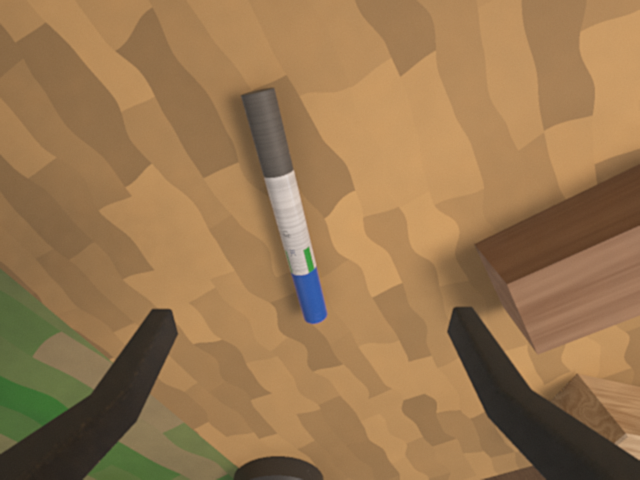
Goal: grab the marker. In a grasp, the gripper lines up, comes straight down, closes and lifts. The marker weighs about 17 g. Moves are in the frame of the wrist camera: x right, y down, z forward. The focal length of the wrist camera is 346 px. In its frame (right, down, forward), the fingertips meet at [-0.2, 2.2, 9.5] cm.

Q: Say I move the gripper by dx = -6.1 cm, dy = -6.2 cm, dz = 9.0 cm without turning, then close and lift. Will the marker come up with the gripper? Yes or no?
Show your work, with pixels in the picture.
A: Open fingertips: [130, 165] and [272, 166]
Their height above the table: 0.3 cm
Way in: a finger hits the marker at [277, 177].
Answer: No

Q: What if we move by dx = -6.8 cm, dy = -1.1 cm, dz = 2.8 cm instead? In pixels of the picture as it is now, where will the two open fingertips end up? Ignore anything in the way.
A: [17, 272] and [230, 271]
